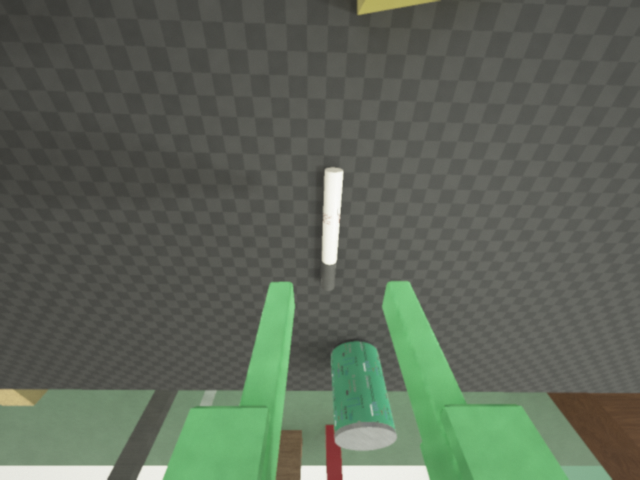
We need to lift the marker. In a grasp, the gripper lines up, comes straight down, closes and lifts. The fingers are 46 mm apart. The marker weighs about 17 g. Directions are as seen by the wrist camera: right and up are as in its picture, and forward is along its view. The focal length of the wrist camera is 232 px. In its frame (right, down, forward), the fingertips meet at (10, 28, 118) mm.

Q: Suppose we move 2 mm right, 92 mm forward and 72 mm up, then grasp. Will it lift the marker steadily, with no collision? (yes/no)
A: no

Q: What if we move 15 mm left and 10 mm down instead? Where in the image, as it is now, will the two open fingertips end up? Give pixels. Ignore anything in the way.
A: (263, 314) and (354, 314)

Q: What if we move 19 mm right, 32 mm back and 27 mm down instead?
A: (334, 389) and (458, 388)

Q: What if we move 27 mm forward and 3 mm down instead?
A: (298, 290) and (372, 289)

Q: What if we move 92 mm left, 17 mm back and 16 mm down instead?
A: (77, 341) and (183, 340)

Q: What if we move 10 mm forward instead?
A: (295, 290) and (379, 290)

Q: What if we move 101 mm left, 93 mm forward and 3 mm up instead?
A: (194, 267) and (244, 266)

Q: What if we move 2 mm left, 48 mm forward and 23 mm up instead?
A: (298, 247) and (362, 246)
